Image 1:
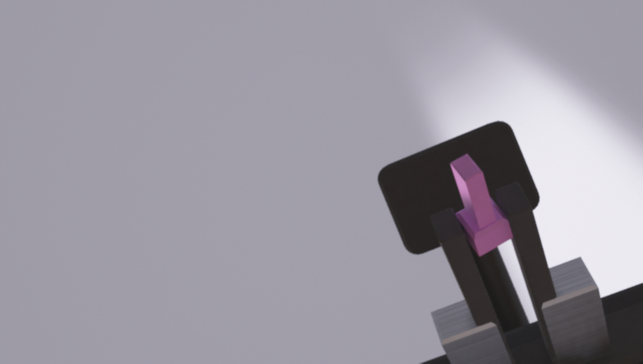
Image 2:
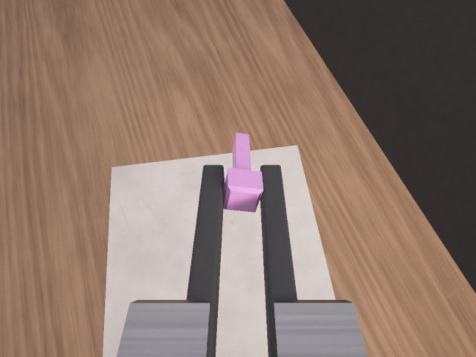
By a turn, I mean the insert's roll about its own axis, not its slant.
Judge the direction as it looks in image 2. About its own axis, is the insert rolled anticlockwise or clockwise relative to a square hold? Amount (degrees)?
11° clockwise
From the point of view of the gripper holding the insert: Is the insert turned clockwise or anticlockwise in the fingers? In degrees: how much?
11° clockwise
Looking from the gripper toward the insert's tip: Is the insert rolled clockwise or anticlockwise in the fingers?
clockwise
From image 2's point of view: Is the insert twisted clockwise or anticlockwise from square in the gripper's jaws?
clockwise
